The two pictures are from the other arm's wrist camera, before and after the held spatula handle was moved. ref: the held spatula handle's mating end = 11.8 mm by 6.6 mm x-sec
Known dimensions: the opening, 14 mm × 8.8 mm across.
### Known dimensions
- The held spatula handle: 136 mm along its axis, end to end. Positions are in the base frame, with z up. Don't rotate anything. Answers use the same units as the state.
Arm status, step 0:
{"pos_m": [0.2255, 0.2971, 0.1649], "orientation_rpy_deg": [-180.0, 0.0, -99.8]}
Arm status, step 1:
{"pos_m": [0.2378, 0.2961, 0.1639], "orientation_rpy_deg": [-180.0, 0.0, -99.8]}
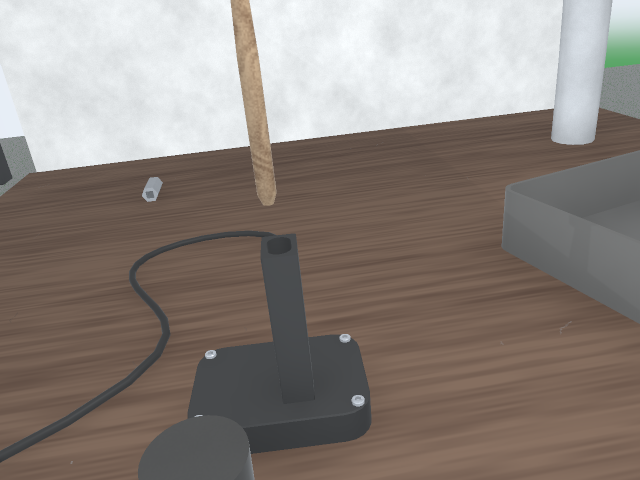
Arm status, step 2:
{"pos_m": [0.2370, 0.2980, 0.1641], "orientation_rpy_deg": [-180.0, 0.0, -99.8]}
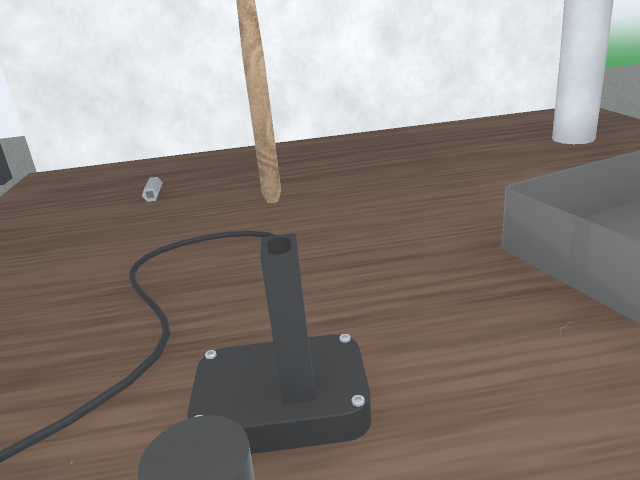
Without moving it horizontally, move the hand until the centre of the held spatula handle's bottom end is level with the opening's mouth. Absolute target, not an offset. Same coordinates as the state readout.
[0.2370, 0.2980, 0.1487]
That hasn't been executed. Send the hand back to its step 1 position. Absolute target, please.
[0.2378, 0.2961, 0.1639]
